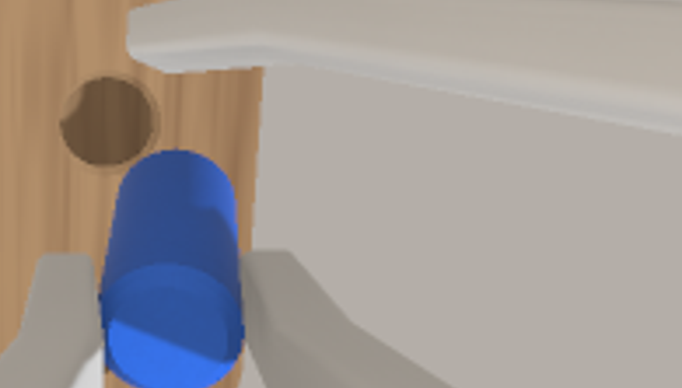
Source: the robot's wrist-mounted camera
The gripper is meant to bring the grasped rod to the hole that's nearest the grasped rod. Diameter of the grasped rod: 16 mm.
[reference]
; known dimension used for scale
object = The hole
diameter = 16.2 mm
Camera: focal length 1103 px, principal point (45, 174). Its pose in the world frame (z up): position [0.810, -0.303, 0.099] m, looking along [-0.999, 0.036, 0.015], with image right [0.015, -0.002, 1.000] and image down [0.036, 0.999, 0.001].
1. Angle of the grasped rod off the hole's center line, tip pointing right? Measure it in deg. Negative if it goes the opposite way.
9.0
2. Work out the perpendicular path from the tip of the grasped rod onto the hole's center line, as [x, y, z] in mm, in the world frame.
[-0.4, 1.3, -6.5]
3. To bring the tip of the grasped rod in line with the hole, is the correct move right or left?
Left
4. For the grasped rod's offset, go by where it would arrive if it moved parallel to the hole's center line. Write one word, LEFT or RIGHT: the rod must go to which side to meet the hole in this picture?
LEFT
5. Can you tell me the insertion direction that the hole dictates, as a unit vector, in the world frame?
[-0.96, -0.28, 0.00]
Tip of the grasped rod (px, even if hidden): (175, 199)
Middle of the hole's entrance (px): (106, 124)
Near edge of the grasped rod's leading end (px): (163, 158)
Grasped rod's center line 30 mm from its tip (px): (169, 303)
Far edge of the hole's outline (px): (120, 166)
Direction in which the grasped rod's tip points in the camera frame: [0.13, -0.37, 0.92]
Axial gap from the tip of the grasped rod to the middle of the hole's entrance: 43.0 mm
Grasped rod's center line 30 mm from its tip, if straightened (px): (210, 290)
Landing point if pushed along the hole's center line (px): (144, 116)
